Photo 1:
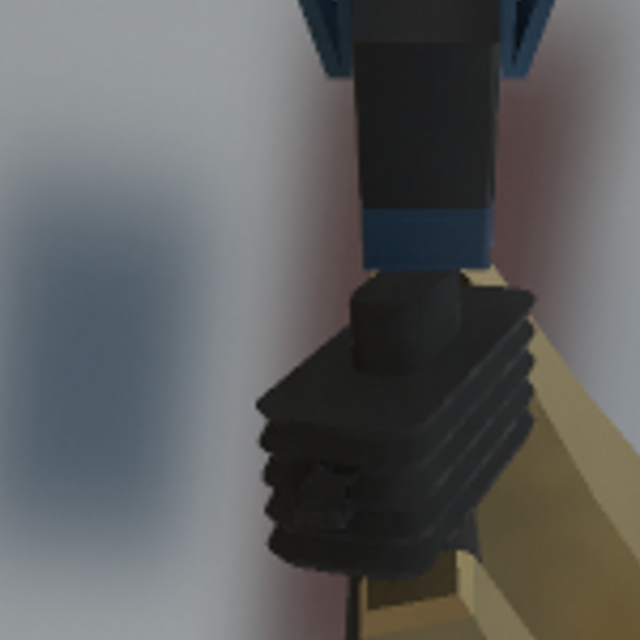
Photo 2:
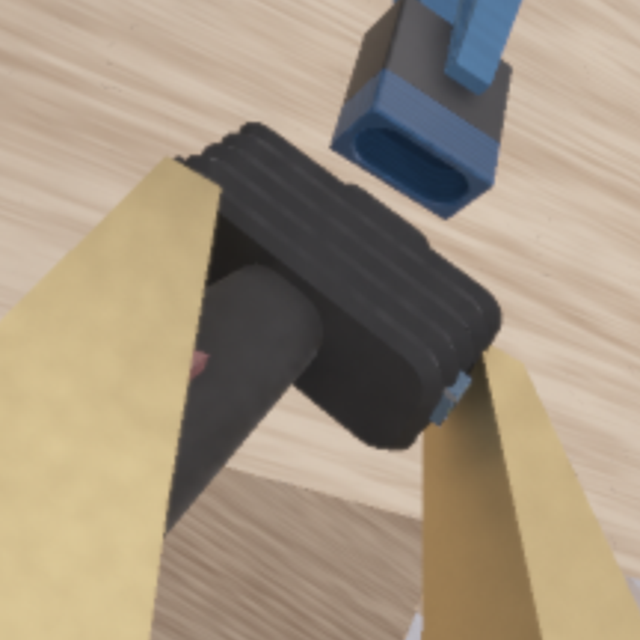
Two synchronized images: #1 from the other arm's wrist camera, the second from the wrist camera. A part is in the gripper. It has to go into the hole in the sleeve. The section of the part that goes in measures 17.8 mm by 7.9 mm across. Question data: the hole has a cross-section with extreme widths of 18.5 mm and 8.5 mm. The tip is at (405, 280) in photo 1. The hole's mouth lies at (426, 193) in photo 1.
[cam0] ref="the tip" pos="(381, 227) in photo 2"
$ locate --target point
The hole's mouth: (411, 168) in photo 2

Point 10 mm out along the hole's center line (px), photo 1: (426, 267)
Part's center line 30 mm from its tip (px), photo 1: (414, 537)
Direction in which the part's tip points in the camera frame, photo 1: [-0.03, -0.88, -0.47]
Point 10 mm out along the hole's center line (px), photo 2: (398, 221)
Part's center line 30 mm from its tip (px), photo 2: (245, 341)
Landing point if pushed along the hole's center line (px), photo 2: (395, 171)
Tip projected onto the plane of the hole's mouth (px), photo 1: (403, 202)
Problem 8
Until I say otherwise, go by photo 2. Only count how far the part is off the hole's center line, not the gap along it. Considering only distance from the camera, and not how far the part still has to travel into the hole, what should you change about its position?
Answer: Move it closer to the camera
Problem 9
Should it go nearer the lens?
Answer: Yes
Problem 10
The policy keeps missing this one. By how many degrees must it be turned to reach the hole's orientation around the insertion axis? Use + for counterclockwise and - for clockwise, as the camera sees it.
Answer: -20°
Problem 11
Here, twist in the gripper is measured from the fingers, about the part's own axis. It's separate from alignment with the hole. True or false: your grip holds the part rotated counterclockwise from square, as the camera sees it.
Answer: True
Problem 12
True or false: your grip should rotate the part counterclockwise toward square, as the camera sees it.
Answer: False
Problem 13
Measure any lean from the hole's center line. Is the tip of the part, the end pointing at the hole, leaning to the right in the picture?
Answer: Yes
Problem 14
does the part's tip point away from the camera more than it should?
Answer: yes
